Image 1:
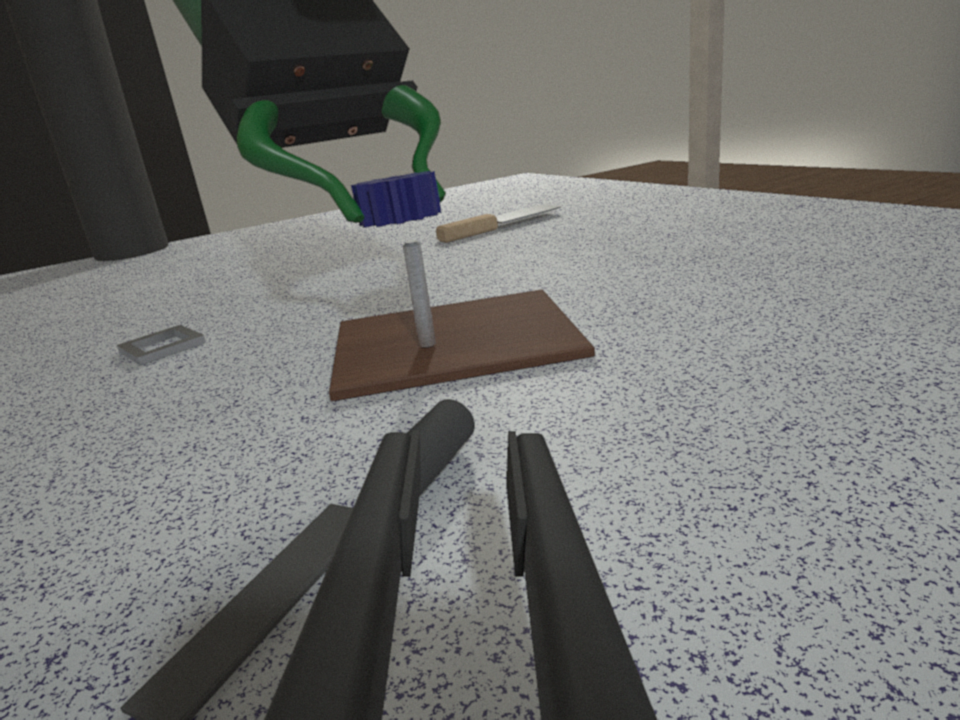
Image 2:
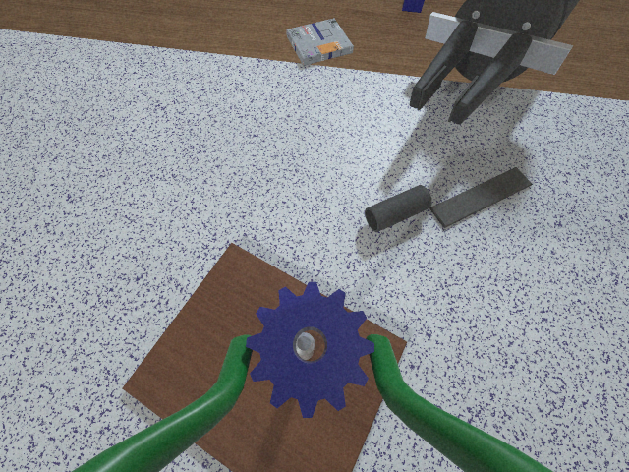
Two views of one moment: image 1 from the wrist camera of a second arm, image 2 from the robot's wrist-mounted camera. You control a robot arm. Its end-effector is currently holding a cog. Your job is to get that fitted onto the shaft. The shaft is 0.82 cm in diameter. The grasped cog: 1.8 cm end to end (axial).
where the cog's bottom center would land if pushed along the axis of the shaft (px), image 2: (310, 347)
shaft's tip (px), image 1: (411, 241)
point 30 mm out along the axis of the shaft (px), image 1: (400, 173)
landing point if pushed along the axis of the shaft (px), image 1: (404, 242)
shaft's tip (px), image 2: (303, 343)
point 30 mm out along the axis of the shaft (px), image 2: (301, 334)
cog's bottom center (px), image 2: (310, 345)
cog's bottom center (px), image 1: (400, 219)
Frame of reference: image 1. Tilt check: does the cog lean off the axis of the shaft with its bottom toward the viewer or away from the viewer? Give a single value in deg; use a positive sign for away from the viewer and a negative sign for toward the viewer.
-3
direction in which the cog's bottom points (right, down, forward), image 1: [0.15, 0.93, 0.34]
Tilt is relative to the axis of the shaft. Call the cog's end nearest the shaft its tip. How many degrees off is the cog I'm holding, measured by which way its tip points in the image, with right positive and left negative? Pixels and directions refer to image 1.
2°
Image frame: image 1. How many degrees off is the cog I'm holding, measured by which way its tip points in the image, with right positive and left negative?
2°
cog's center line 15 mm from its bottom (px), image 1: (394, 184)
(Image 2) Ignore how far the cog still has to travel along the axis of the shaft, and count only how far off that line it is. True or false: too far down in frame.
True
